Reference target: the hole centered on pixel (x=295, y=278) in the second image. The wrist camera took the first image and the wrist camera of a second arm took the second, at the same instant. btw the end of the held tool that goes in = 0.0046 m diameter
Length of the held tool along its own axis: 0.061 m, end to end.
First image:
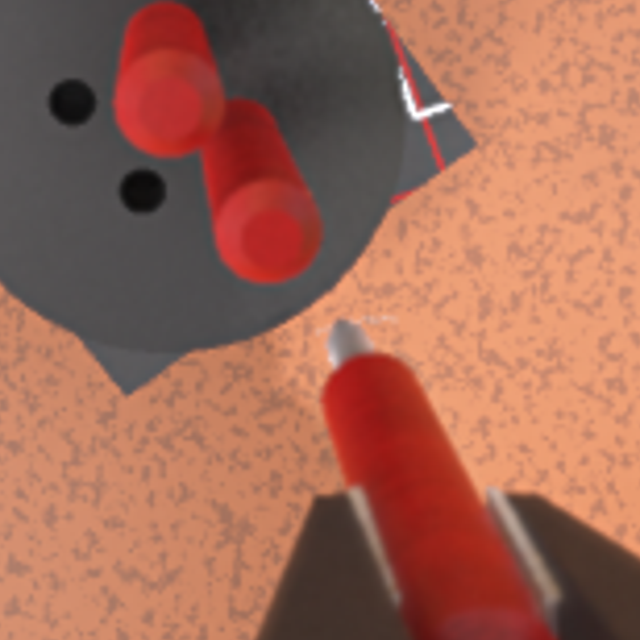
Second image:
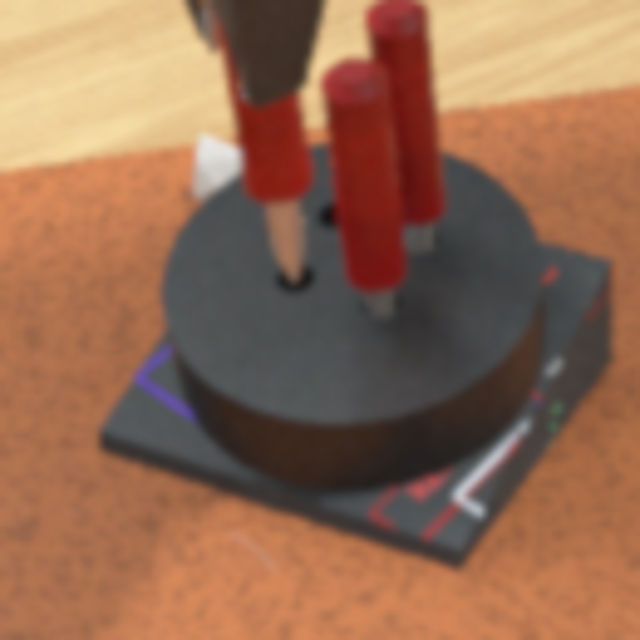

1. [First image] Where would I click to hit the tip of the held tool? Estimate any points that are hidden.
(338, 319)
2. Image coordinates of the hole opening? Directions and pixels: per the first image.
(142, 191)
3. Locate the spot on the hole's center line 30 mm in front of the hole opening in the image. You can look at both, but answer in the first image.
(140, 266)
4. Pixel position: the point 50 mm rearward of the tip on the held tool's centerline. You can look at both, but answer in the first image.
(449, 586)
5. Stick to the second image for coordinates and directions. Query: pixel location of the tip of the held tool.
(294, 280)
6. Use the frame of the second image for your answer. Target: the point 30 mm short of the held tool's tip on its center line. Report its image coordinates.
(270, 127)
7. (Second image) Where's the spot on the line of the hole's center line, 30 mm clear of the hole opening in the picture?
(273, 141)
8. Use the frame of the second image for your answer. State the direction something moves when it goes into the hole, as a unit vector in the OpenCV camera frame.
[0.09, 0.69, 0.72]
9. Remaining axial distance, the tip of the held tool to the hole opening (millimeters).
24 mm
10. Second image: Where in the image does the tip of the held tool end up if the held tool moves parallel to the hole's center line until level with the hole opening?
(312, 390)
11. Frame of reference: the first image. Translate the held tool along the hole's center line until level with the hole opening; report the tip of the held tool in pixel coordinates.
(309, 250)
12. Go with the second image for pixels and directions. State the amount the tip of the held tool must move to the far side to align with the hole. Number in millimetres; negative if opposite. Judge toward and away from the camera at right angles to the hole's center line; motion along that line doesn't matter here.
+23
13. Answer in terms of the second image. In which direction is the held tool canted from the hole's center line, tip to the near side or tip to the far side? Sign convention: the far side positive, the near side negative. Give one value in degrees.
0.0
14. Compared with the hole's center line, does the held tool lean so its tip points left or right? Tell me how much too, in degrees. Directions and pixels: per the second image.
0.0°
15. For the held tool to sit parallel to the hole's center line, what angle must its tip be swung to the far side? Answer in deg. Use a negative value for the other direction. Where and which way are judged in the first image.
0.0
